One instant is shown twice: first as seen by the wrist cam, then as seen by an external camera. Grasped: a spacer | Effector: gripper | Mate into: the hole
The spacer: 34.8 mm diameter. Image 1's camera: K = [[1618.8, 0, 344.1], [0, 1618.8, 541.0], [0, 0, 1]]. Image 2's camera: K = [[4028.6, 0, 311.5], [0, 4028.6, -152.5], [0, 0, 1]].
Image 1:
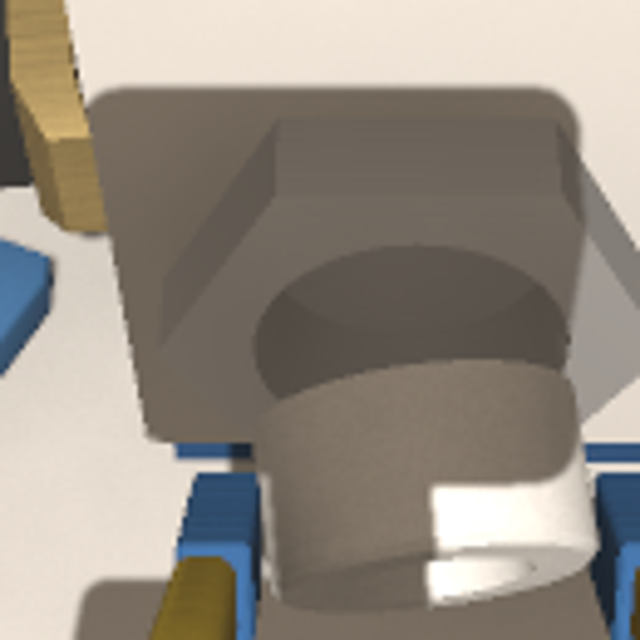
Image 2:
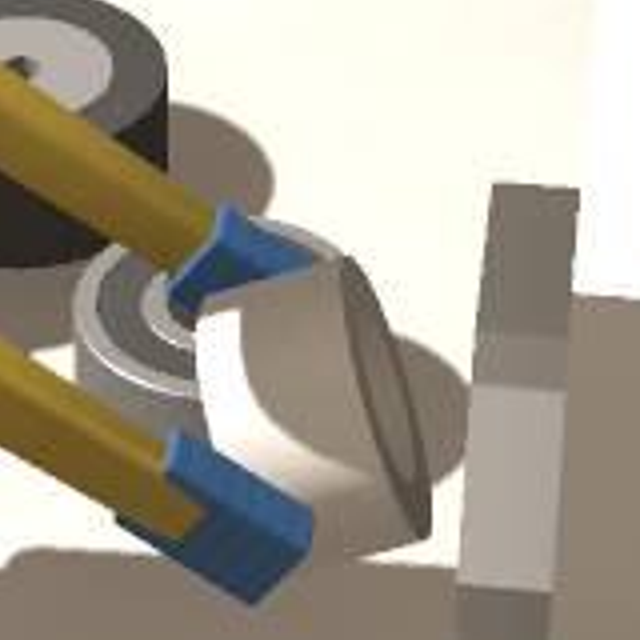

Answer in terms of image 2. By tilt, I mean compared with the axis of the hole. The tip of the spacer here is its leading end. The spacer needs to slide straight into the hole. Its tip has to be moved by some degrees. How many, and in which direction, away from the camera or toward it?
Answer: 7 degrees, away from the camera.

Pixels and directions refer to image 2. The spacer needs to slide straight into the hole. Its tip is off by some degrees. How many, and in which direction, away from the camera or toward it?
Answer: 7 degrees, toward the camera.

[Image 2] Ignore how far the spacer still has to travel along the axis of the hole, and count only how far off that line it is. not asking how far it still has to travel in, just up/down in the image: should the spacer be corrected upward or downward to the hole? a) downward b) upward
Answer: a

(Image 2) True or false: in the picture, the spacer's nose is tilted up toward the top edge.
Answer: True

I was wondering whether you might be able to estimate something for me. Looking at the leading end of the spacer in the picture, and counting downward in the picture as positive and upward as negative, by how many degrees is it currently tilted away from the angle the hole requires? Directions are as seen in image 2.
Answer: -20°

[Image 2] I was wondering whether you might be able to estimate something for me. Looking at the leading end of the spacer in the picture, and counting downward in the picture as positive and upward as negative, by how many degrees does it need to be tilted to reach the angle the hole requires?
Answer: +20°

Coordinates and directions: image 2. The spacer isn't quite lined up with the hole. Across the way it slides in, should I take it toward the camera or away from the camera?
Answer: away
